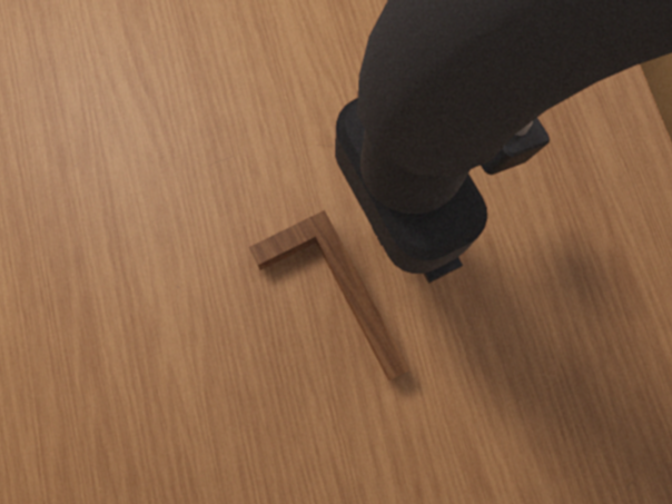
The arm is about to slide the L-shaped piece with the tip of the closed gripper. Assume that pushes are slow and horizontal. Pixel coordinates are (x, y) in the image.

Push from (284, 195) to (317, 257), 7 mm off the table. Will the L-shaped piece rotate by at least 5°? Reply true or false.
false
